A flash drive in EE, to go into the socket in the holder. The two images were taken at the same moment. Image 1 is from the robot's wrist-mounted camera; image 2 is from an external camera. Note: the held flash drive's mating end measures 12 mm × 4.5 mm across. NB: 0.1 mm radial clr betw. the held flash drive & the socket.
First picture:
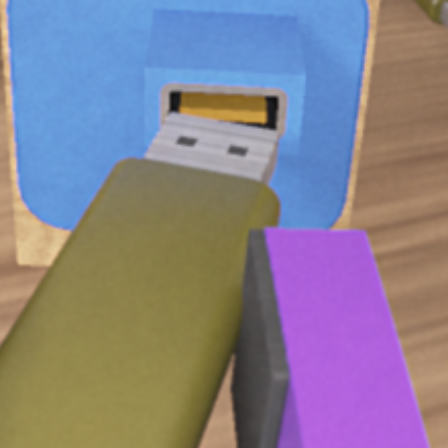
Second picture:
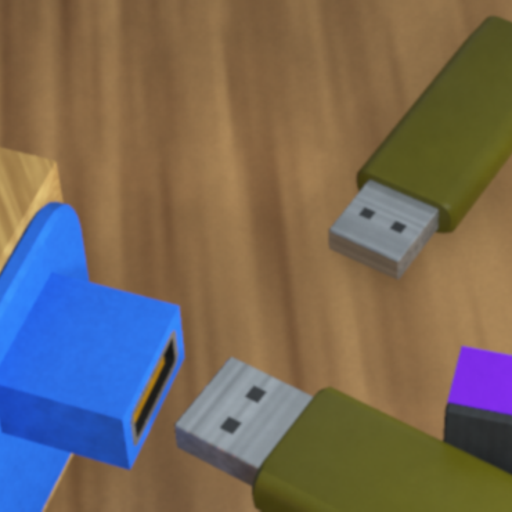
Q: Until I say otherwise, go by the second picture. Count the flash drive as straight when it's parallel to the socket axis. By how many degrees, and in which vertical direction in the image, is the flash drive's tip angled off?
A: 11° up

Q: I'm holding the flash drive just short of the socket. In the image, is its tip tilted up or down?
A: Up

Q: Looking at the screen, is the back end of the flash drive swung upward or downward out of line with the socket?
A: downward

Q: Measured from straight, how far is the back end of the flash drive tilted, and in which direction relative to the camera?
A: 8°, toward the camera

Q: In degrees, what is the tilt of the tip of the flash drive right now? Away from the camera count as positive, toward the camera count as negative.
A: +8°

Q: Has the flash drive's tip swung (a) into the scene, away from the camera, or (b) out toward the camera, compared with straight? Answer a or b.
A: a
